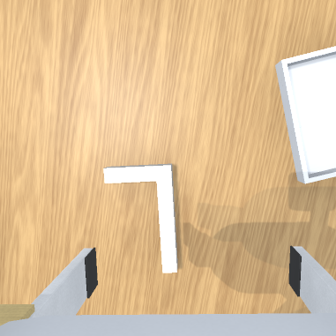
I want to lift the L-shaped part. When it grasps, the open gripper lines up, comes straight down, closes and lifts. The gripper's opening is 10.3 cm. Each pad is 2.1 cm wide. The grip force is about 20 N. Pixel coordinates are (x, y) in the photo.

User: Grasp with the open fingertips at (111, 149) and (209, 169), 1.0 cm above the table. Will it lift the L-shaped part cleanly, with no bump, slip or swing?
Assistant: No.
